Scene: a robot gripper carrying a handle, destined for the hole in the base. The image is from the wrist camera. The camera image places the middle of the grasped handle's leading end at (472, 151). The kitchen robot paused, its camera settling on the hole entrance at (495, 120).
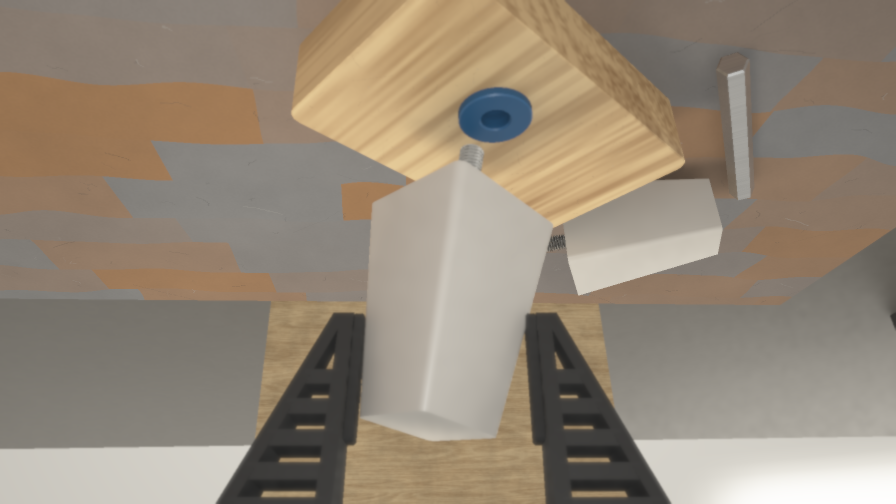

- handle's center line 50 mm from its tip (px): (441, 342)
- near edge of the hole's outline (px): (495, 111)
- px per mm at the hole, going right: 4.2
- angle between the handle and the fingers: 10 degrees
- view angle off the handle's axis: 53 degrees
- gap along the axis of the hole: 3.2 mm
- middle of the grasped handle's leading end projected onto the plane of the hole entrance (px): (471, 140)
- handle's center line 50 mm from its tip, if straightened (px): (483, 345)
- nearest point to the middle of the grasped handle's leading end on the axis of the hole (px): (496, 131)

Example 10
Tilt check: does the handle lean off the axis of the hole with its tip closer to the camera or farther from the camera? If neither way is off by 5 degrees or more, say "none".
none

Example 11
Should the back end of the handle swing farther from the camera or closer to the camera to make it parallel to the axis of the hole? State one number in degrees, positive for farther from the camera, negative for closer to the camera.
1

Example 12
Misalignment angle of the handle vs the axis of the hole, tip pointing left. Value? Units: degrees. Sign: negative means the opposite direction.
-10

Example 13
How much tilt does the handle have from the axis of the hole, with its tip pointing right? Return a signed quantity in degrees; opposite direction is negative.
10

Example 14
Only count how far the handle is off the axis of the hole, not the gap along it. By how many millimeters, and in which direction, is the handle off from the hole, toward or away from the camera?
6.9 mm away from the camera

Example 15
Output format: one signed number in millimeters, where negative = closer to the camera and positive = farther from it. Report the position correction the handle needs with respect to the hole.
-6.9
